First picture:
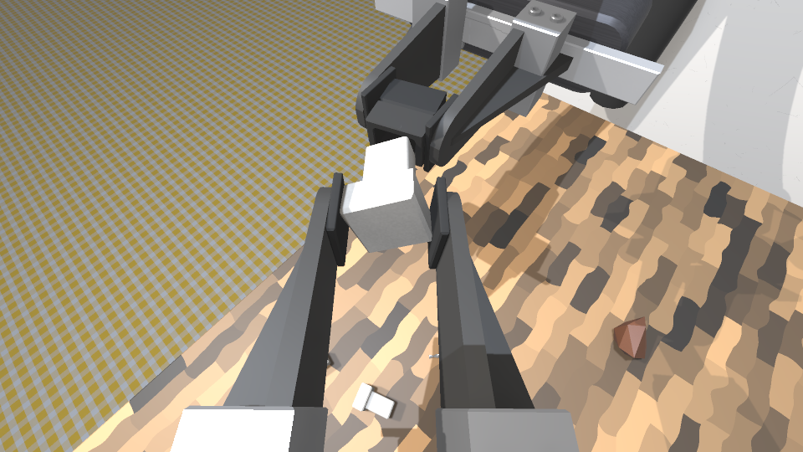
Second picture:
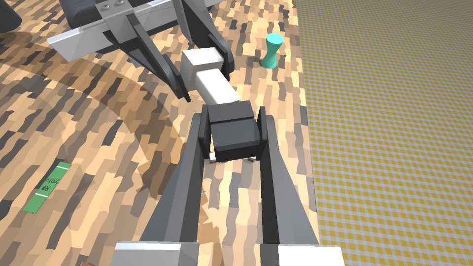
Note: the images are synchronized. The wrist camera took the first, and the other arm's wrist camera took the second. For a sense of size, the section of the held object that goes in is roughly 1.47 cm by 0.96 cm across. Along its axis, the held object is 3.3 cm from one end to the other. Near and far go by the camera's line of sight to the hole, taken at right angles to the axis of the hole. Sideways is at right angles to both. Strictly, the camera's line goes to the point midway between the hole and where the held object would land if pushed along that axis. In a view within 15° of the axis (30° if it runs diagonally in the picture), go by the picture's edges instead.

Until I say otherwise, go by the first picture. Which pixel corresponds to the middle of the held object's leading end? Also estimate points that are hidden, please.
(390, 150)
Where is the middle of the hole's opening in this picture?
(394, 144)
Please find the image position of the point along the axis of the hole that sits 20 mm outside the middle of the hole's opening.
(368, 189)
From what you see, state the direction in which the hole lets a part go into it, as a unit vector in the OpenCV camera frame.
[0.40, -0.81, 0.43]
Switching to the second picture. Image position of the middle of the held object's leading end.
(227, 107)
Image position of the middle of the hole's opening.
(228, 112)
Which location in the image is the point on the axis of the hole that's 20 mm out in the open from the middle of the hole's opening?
(222, 84)
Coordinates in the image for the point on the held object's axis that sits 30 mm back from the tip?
(198, 67)
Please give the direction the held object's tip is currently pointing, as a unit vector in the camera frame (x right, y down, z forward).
[0.56, 0.79, -0.26]
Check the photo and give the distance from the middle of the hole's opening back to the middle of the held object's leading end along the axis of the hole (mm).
3.0 mm
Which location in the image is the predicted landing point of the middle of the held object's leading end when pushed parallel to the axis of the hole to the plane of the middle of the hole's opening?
(228, 111)
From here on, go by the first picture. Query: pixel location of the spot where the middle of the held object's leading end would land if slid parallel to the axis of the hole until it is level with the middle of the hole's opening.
(394, 144)
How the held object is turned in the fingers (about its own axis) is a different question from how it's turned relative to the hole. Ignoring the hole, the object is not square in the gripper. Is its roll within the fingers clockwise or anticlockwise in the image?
Anticlockwise
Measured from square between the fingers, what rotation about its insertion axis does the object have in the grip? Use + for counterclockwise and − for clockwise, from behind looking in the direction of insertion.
21°
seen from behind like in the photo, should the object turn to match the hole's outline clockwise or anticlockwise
clockwise
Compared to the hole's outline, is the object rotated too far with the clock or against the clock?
against
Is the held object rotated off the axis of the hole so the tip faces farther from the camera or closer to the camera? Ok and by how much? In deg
farther, 19°
